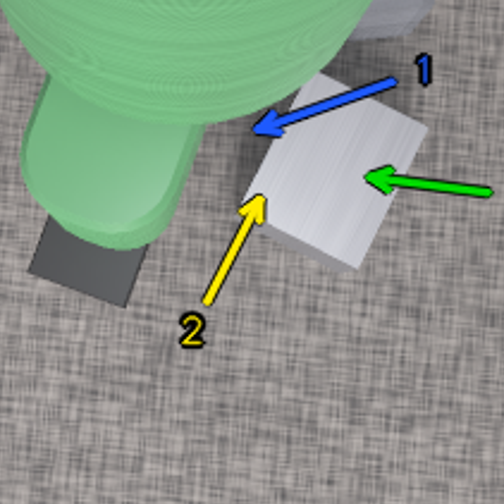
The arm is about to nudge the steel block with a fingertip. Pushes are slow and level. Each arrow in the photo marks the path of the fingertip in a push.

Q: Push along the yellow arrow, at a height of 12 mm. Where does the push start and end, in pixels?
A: From (207, 301) to (259, 199)

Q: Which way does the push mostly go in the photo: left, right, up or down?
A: up

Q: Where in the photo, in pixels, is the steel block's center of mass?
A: (326, 175)

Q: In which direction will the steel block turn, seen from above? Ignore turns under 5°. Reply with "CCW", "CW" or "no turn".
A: CW
